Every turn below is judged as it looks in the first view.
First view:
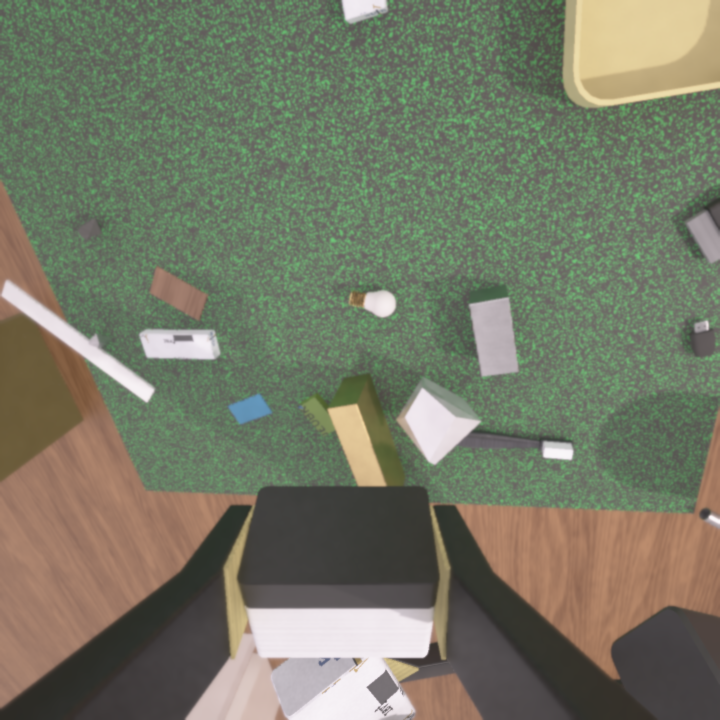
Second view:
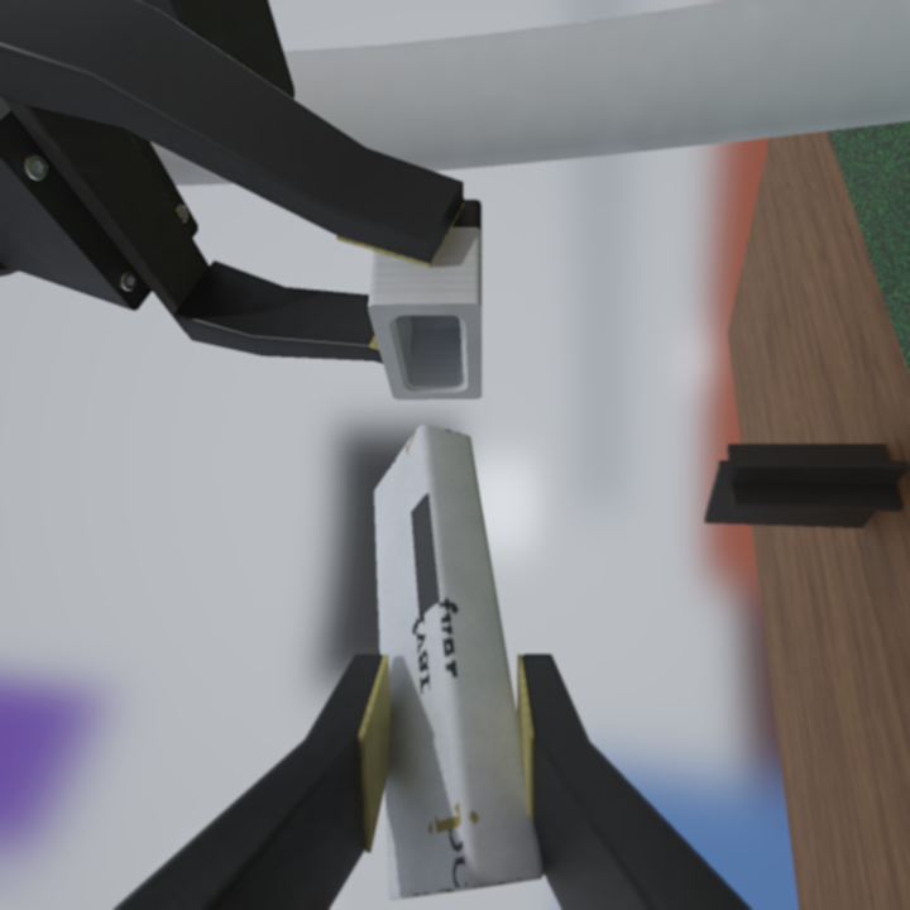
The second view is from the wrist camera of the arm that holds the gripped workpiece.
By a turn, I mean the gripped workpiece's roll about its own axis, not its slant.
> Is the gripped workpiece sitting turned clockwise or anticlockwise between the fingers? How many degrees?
30° anticlockwise
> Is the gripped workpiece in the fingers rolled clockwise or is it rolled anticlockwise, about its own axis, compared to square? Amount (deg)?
30° anticlockwise
